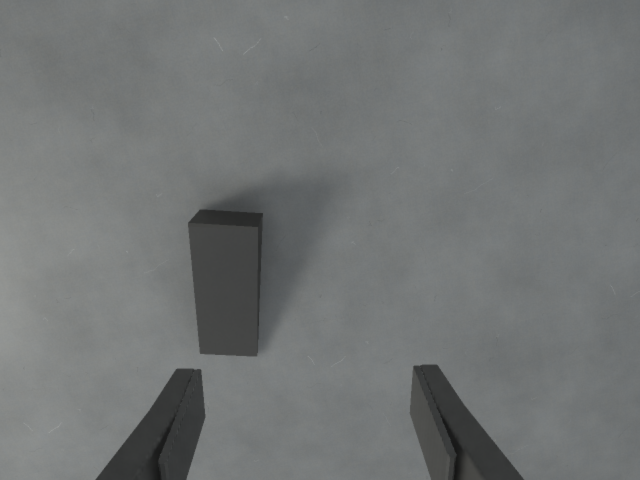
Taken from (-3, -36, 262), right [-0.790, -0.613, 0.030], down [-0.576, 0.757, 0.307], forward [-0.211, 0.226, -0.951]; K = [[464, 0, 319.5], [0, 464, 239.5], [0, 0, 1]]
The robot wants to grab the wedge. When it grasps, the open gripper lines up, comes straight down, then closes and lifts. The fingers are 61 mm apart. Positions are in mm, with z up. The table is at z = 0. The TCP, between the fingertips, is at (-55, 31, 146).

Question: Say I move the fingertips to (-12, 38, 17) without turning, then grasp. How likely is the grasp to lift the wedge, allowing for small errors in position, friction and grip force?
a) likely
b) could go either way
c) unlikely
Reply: b
